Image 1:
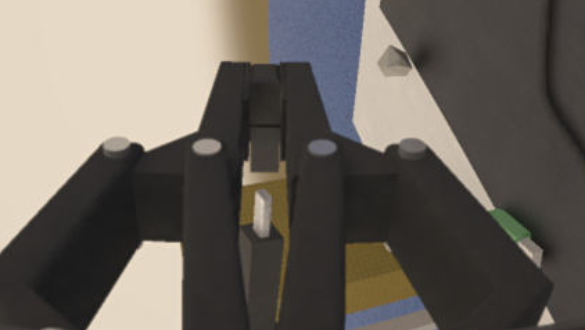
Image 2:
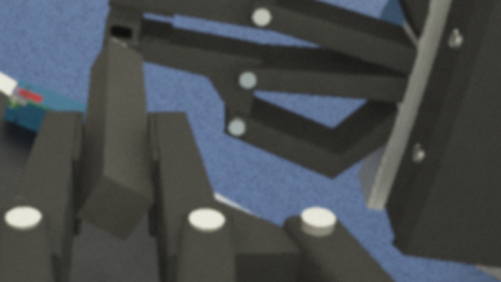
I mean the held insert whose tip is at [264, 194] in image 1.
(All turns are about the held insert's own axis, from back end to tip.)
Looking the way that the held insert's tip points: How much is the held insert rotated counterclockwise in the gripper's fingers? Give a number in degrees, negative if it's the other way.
-30
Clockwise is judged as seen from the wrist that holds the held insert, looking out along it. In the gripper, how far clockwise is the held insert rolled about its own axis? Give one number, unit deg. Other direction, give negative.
30
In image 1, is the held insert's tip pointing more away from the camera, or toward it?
Toward
